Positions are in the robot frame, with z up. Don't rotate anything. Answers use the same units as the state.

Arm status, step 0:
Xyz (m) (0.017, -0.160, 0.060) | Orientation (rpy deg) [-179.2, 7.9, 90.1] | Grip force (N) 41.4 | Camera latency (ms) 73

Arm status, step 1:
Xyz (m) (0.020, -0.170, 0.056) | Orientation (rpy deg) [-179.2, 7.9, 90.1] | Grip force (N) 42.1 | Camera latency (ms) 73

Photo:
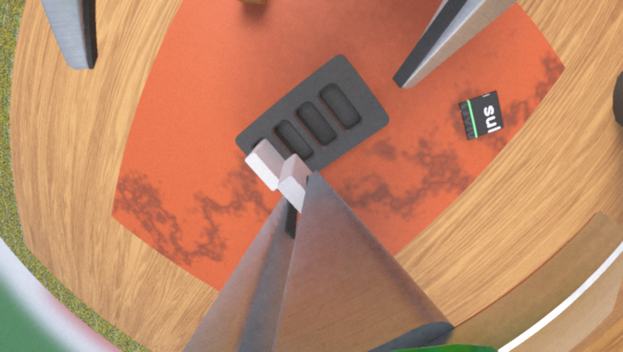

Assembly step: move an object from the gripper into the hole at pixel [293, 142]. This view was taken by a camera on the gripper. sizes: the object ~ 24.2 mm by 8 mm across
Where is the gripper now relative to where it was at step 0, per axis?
(0.003, -0.010, -0.004)
